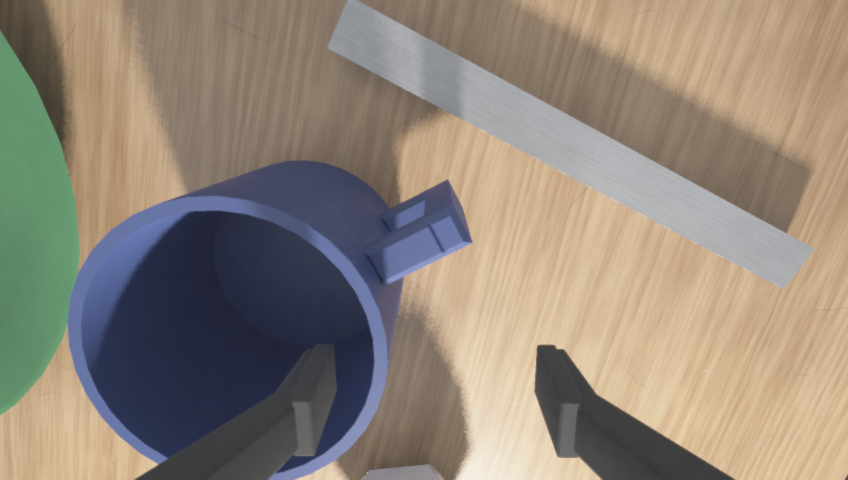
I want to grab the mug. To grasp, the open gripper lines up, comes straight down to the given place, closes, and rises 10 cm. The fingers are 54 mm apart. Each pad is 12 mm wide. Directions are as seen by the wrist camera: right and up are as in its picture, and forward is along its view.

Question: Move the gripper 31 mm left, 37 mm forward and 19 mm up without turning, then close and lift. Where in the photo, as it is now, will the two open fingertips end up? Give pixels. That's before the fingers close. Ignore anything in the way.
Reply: (266, 286) and (421, 286)

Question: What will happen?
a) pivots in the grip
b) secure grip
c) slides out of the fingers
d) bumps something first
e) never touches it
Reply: b
